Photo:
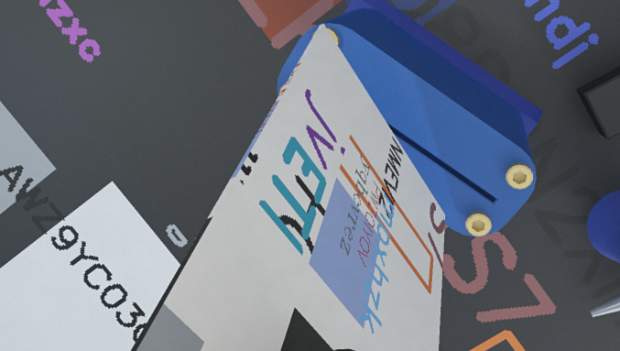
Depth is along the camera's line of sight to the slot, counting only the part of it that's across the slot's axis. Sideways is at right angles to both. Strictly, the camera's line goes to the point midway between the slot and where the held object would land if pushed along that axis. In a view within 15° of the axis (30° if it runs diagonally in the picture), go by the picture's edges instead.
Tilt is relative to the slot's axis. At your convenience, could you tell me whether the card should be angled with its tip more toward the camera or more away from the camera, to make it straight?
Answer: Away
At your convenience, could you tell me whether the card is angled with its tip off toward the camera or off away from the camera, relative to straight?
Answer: Toward
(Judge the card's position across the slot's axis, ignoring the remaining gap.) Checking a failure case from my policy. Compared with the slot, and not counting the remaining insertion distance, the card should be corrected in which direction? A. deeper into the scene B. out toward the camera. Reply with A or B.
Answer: A
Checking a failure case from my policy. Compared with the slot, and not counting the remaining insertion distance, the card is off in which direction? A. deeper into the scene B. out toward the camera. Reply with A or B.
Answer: B
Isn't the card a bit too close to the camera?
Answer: Yes
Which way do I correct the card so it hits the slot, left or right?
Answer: right
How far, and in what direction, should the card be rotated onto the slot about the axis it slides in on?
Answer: 29 degrees counterclockwise
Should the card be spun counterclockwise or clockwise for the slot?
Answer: Counterclockwise
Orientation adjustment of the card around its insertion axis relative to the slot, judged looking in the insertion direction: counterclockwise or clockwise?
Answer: counterclockwise
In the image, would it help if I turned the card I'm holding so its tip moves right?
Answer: Yes
